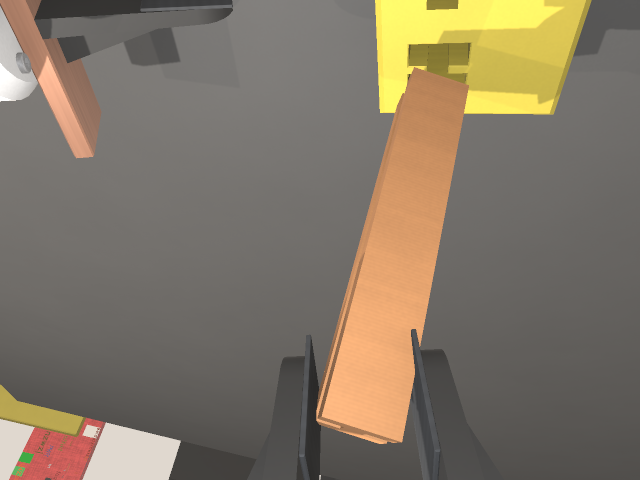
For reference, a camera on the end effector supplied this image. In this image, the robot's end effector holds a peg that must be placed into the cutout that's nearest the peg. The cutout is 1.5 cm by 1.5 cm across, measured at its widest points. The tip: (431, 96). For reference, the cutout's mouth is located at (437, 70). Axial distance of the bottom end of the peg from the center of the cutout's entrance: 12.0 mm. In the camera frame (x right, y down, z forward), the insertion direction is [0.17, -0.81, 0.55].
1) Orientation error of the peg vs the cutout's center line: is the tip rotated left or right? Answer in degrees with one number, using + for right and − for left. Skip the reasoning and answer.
7

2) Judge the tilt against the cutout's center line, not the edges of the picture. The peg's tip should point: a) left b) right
a

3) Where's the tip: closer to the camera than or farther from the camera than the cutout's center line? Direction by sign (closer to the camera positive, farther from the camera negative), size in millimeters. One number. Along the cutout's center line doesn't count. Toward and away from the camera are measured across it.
1

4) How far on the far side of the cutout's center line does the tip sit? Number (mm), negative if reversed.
-1

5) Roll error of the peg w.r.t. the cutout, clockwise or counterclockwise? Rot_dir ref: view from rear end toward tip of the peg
Clockwise

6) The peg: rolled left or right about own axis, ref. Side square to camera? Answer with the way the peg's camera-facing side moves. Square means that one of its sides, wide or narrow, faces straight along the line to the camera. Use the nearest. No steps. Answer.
Right

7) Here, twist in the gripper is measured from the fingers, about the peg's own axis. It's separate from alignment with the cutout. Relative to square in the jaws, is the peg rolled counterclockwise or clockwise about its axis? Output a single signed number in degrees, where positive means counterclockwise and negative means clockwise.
-15

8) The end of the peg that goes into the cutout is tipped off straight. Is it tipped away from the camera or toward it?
toward

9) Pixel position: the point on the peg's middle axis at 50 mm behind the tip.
(388, 277)

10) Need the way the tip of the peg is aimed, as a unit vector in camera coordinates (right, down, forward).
[0.27, -0.86, 0.44]

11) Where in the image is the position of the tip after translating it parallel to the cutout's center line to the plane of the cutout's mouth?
(433, 66)

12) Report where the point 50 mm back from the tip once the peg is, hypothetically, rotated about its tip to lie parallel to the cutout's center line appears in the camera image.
(420, 268)
